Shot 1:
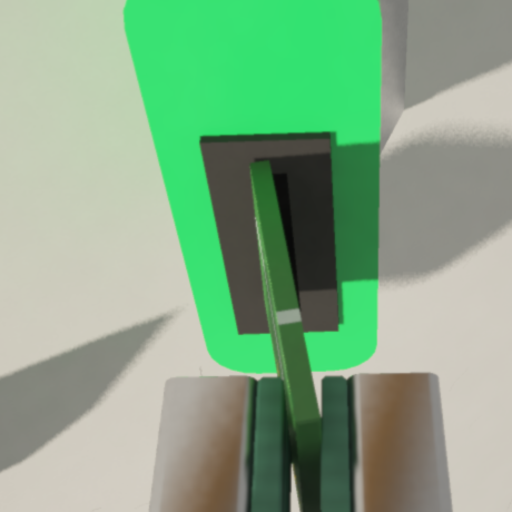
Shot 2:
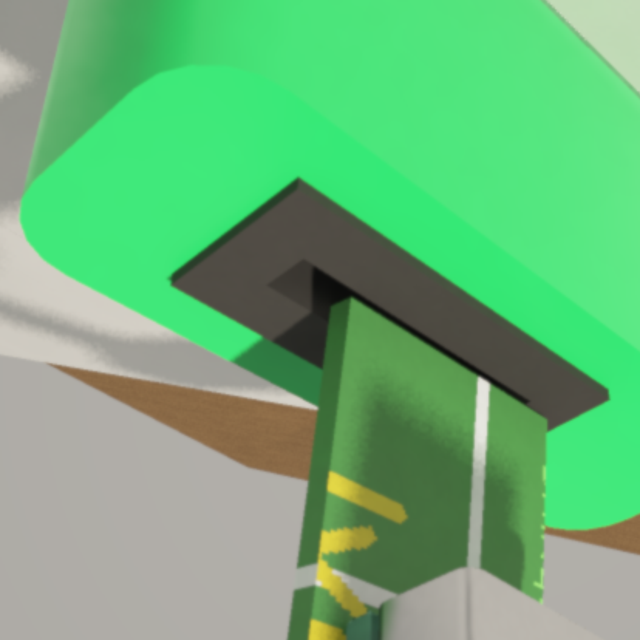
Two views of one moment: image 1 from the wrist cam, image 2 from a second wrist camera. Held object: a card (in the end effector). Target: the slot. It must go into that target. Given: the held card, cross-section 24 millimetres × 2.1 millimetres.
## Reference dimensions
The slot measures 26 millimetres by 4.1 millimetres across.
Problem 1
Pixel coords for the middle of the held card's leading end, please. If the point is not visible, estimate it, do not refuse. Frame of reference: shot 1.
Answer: x=266, y=235
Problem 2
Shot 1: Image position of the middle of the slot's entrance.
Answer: x=278, y=249
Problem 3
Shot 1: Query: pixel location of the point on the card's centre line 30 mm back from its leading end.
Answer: x=308, y=469
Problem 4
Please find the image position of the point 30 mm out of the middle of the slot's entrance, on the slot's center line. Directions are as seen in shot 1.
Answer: x=268, y=487
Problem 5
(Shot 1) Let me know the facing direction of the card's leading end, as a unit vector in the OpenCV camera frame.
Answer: [-0.20, -0.70, 0.69]
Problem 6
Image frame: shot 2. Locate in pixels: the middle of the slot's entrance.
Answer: x=409, y=347
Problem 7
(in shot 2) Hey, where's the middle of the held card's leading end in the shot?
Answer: x=447, y=365
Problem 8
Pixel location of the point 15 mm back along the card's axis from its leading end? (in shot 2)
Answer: x=435, y=541
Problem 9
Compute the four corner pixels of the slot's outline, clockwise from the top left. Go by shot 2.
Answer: x=266, y=285, x=303, y=258, x=531, y=401, x=495, y=420
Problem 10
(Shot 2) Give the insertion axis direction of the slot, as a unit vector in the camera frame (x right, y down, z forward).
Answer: [-0.07, -0.80, 0.59]
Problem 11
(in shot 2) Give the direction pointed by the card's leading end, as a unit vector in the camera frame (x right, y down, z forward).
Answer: [0.05, -0.87, 0.48]
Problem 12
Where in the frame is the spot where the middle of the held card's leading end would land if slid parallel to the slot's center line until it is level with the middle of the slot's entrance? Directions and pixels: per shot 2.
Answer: x=447, y=359
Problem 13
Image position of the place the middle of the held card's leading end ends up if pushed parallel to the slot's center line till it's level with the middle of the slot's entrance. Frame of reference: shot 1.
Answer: x=266, y=231
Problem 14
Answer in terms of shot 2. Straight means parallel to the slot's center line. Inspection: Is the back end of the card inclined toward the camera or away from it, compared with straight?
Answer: The back end is inclined 8° away from the camera.
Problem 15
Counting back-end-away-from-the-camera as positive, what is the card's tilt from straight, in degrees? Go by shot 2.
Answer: 8 degrees
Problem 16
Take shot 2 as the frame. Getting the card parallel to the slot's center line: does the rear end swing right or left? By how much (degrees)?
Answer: right, 7°
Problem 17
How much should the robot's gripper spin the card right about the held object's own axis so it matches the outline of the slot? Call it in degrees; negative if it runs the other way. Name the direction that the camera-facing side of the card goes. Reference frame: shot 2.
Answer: -1
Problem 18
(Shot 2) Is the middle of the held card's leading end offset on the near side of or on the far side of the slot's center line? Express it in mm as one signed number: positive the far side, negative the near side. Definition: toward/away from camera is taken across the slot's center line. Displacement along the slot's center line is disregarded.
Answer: 1.8
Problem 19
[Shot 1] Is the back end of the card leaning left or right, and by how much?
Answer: Right, 10°
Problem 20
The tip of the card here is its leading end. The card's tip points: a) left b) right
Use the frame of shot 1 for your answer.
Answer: a
